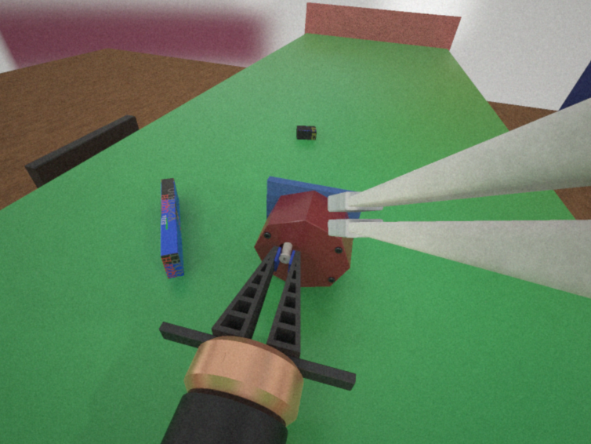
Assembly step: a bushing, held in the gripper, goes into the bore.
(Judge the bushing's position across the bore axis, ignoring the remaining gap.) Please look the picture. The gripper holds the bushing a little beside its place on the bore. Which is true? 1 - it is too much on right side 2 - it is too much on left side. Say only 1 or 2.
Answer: 1
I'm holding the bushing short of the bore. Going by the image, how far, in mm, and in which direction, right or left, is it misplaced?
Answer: 2 mm, right
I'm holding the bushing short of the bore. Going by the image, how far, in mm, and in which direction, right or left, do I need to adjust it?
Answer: 2 mm, left
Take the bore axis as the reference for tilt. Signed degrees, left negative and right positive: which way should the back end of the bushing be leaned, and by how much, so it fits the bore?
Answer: -5°
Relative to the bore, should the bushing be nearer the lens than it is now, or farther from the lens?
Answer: Farther
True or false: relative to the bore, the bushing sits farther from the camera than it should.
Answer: False
